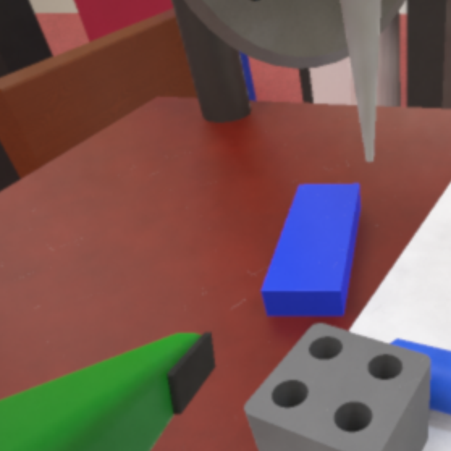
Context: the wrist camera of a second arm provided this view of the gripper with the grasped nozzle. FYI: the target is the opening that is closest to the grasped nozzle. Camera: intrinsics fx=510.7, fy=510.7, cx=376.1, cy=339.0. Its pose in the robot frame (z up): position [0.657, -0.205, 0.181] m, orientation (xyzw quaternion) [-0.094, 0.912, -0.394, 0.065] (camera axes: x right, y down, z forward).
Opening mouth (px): [385, 366]
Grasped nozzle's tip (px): [369, 160]
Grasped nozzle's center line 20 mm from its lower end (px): [365, 84]
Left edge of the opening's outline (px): [367, 367]
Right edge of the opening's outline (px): [402, 365]
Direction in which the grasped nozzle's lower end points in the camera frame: [0.05, 0.73, 0.68]
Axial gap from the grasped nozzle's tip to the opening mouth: 85 mm
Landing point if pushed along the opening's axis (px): [381, 367]
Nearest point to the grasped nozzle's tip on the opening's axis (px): [375, 159]
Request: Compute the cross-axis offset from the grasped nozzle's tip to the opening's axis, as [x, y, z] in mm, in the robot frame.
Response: [-1.3, -0.9, 0.0]
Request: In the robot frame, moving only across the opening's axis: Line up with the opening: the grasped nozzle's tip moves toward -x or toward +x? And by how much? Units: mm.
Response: 1 mm -x
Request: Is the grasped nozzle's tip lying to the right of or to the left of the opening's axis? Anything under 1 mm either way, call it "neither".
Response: Left
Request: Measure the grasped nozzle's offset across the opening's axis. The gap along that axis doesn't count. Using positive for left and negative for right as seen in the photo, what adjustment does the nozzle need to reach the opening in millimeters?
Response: -2 mm
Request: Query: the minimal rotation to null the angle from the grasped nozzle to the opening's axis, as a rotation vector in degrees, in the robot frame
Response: [0, 0, 0]
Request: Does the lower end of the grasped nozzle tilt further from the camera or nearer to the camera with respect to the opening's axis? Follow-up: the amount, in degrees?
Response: 0°
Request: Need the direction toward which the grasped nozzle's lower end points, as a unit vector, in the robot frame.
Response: [0.00, 0.00, -1.00]
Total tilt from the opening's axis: 0°
